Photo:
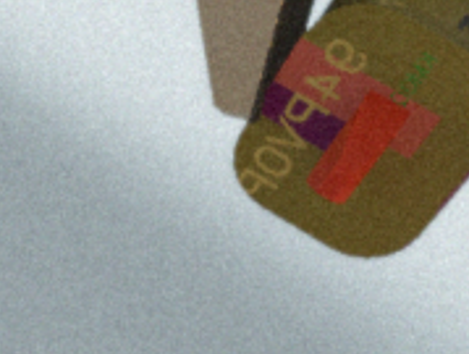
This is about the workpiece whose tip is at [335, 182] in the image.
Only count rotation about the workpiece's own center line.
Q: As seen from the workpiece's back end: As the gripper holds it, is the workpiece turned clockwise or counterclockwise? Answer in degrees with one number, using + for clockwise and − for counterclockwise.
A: -20
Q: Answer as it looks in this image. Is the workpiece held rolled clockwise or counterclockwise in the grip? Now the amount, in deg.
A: 20 deg clockwise
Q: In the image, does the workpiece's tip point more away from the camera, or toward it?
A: Toward
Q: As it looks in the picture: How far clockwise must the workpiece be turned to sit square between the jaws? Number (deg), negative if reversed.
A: -20
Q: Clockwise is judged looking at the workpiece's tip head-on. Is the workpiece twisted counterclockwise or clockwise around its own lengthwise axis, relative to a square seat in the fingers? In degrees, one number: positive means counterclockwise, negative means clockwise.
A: -20
